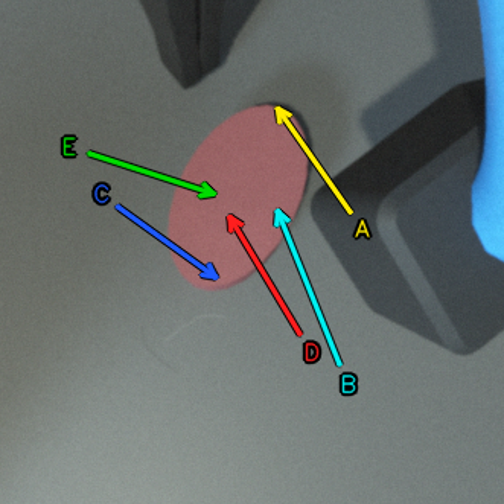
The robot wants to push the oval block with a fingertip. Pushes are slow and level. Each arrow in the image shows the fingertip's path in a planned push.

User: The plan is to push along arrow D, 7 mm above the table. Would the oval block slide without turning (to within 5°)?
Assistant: No.
